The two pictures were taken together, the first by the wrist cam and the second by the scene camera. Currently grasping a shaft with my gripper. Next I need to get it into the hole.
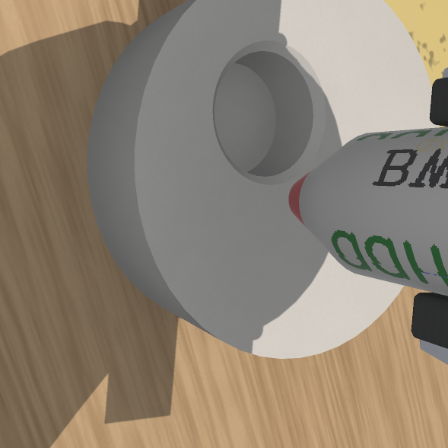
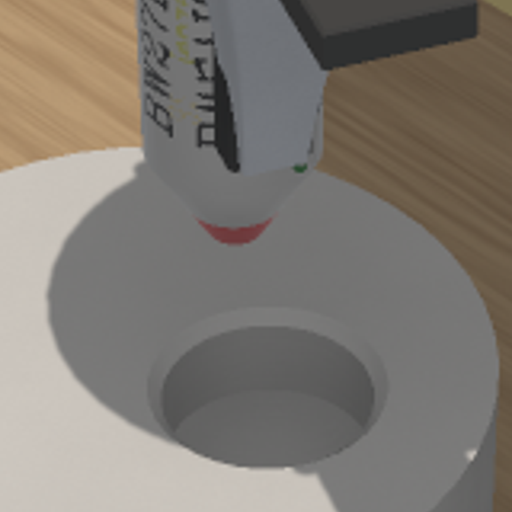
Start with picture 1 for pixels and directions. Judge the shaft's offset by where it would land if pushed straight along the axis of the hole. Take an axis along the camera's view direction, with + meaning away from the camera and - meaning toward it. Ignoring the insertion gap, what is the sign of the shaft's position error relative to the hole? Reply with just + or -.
-
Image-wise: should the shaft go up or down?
Up
